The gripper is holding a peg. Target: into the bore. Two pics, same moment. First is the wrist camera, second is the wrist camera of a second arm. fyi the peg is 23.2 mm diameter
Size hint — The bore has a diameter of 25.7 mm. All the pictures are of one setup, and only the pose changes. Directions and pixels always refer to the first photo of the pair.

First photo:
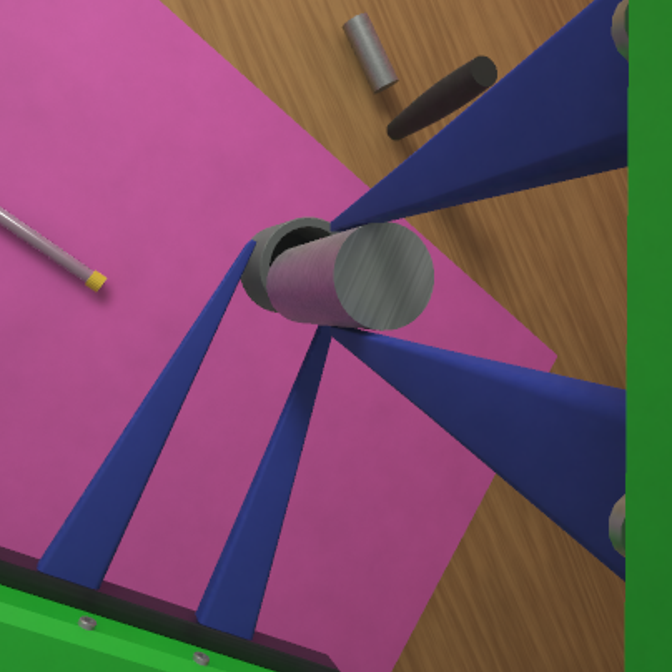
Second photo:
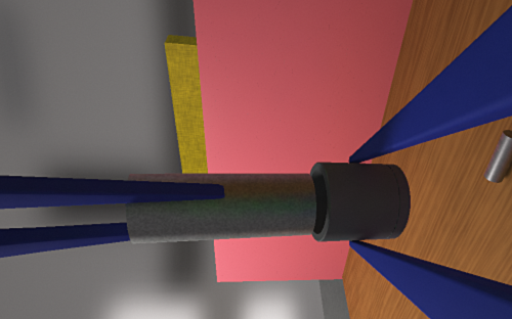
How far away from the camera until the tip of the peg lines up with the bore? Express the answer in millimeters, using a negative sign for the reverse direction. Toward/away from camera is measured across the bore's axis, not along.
3.6
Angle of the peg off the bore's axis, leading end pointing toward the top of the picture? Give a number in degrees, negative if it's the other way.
-2
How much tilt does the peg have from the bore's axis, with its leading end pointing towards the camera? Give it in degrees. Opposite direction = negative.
0

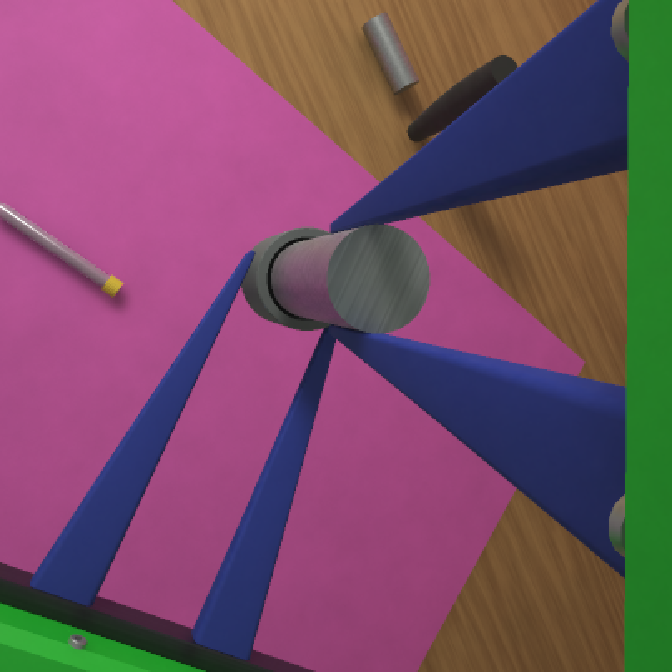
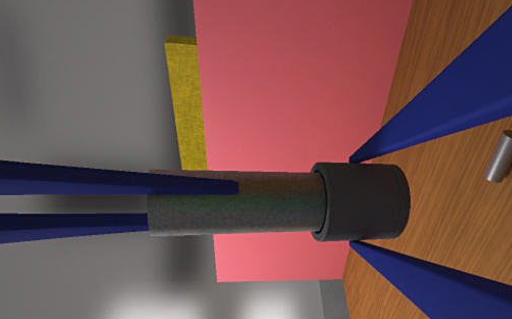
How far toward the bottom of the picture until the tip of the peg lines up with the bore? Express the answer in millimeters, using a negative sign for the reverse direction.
0.0
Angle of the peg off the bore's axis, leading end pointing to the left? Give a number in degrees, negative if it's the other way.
0
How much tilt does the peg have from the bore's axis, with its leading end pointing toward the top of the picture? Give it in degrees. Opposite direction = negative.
0

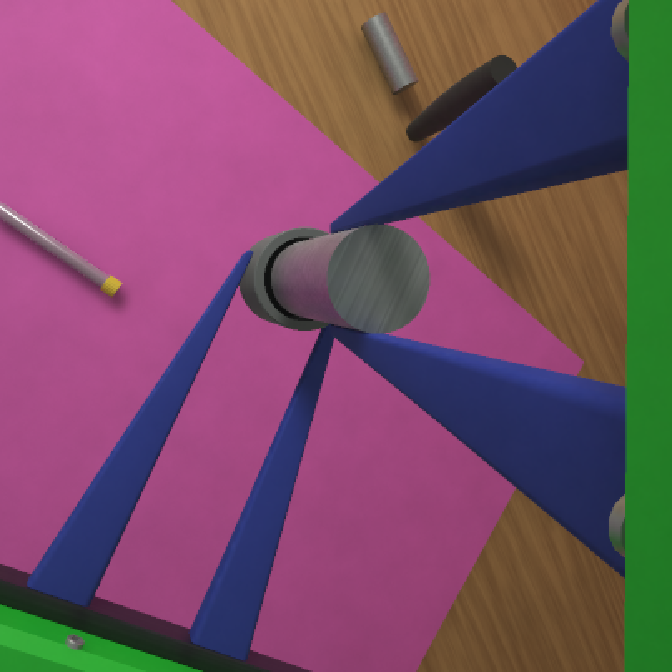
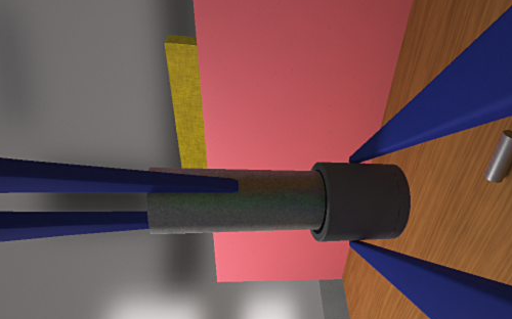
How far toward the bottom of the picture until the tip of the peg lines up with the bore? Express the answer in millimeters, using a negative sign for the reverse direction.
0.0
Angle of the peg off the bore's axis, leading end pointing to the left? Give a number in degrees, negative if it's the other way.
0
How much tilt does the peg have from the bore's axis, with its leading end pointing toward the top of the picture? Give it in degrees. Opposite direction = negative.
0

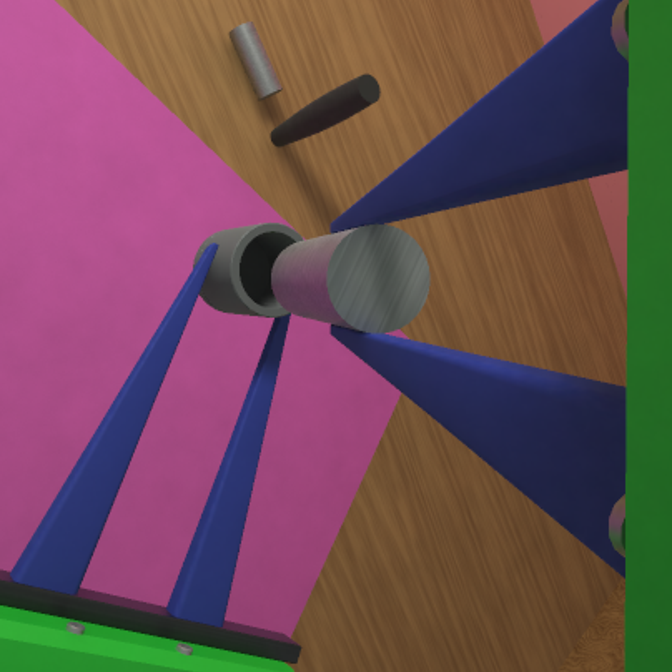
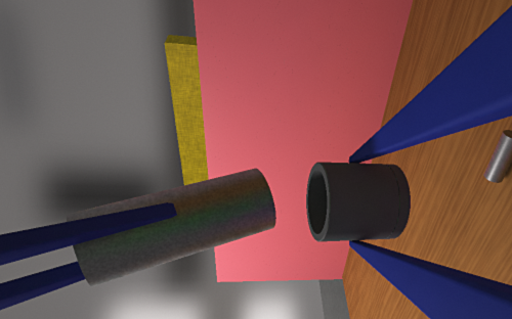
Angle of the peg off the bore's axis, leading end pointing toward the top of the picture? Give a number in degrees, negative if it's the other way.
0
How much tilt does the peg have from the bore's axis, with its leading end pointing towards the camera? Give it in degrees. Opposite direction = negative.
-17
